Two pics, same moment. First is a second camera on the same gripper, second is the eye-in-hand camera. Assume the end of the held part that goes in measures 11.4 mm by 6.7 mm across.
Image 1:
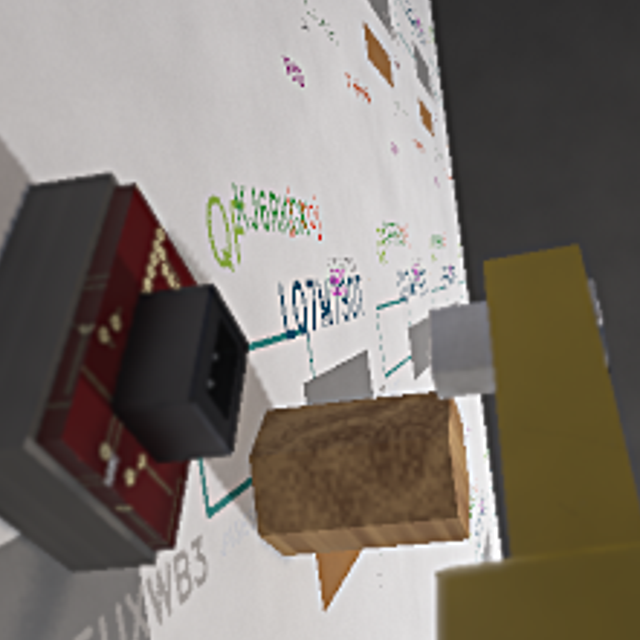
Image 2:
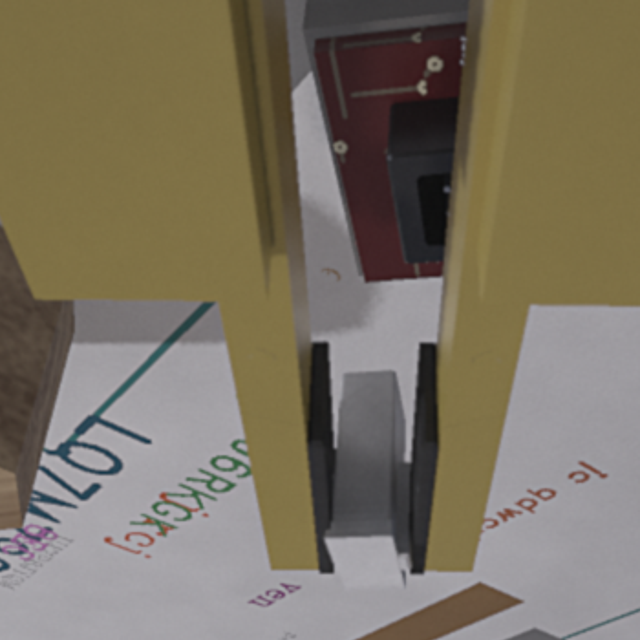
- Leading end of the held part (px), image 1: (433, 353)
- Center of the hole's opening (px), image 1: (224, 368)
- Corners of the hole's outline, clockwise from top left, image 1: (219, 315), (239, 348), (228, 423), (206, 392)
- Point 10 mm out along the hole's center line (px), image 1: (297, 360)
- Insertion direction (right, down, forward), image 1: [-0.98, 0.12, 0.14]
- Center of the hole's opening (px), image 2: (448, 210)
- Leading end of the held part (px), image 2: (374, 398)
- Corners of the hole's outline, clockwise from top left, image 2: (415, 175), (474, 170), (480, 242), (425, 246)
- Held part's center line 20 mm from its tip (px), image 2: (368, 540)
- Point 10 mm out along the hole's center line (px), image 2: (448, 265)
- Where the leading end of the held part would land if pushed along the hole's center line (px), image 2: (382, 247)
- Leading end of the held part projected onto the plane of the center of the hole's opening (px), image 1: (253, 375)
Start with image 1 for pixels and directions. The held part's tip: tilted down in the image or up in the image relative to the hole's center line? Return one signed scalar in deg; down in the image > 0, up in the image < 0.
0.7
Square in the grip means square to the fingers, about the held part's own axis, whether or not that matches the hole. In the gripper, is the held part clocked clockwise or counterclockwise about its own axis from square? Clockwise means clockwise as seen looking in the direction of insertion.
Counterclockwise
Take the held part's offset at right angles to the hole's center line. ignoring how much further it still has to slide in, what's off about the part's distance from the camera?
it's too far
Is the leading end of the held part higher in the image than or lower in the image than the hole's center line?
Lower
